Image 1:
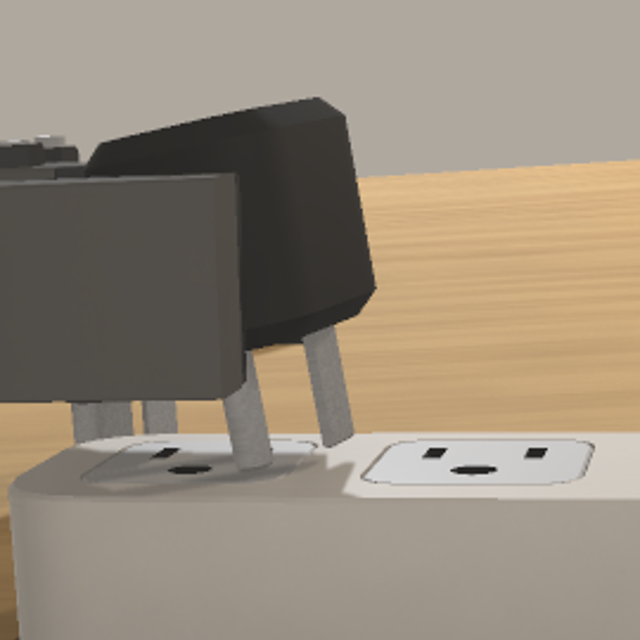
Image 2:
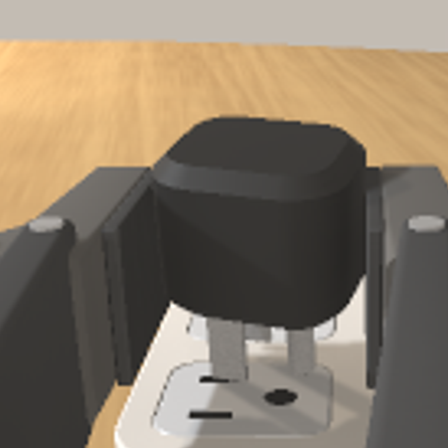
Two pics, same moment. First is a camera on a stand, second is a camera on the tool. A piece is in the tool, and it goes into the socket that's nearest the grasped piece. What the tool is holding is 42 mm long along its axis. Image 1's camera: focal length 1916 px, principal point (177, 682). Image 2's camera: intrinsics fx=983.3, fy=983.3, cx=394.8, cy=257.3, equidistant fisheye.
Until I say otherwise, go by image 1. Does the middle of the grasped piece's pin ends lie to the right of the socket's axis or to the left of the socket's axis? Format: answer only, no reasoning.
right
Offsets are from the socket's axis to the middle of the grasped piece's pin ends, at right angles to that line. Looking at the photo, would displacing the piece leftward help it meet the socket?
Yes
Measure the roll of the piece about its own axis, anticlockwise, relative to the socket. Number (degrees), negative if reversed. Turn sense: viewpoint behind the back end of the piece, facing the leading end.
-15
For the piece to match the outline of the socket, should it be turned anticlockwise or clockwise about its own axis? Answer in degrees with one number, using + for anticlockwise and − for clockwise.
15
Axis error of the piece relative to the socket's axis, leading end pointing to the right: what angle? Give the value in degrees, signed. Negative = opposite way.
9
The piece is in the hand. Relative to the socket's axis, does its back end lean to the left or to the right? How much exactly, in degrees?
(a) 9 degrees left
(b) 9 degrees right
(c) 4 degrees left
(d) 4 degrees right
a
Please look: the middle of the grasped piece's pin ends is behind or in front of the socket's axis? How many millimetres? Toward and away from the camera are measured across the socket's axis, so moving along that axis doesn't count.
in front, 6 mm
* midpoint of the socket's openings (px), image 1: (201, 460)
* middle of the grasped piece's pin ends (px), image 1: (277, 457)
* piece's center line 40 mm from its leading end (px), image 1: (213, 133)
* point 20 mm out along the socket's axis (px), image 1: (194, 303)
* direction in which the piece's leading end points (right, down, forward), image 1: [0.21, 0.95, 0.25]
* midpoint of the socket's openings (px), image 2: (245, 396)
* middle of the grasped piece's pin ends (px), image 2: (270, 363)
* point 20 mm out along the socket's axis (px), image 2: (239, 285)
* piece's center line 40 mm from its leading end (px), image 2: (259, 152)
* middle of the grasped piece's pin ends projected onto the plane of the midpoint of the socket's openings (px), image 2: (270, 368)
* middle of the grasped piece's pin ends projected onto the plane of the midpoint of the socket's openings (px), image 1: (277, 465)
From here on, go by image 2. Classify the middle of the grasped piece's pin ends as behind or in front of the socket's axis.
behind
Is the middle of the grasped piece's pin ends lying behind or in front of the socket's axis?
behind
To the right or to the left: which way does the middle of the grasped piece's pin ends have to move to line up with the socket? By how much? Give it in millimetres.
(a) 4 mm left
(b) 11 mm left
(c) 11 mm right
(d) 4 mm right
a
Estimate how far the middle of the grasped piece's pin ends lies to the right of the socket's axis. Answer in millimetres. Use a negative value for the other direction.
4
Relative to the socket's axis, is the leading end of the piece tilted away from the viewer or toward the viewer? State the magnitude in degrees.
away, 9 degrees
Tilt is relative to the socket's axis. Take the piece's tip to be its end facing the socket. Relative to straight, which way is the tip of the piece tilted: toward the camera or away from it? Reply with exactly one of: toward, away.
away
